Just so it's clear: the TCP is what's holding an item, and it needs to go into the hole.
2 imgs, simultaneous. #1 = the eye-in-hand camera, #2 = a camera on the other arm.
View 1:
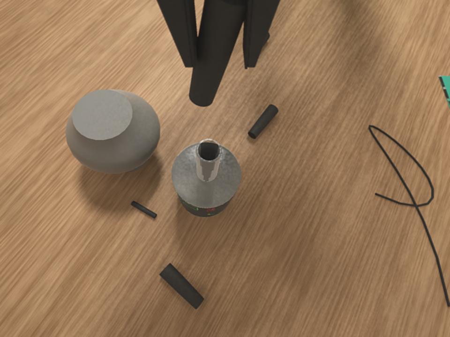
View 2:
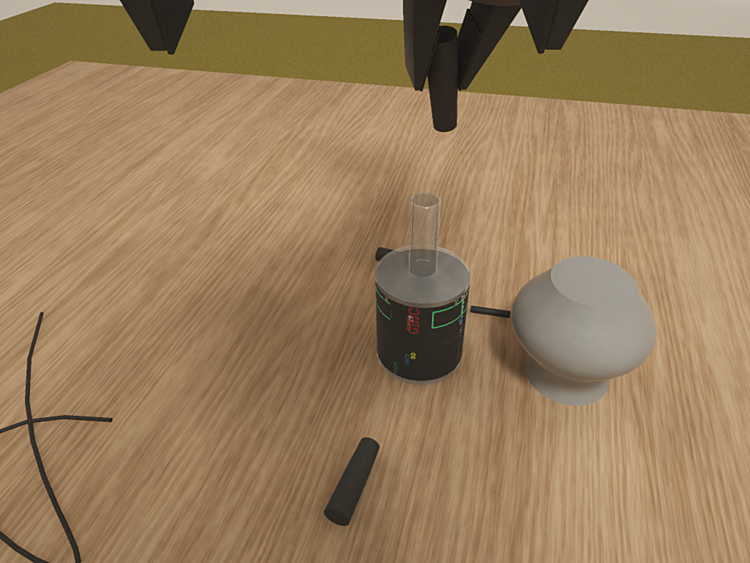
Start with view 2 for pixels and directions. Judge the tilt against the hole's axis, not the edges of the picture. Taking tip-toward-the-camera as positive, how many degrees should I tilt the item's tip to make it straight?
14 degrees
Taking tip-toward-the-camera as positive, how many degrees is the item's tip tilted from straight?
-14 degrees
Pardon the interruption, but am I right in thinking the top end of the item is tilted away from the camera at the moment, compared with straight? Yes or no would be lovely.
No
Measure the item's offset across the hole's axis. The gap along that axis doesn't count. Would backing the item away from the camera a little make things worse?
No
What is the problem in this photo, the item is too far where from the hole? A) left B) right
B
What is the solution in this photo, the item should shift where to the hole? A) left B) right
A
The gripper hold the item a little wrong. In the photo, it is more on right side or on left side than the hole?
Right side
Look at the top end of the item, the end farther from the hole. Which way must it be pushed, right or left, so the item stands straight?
Right
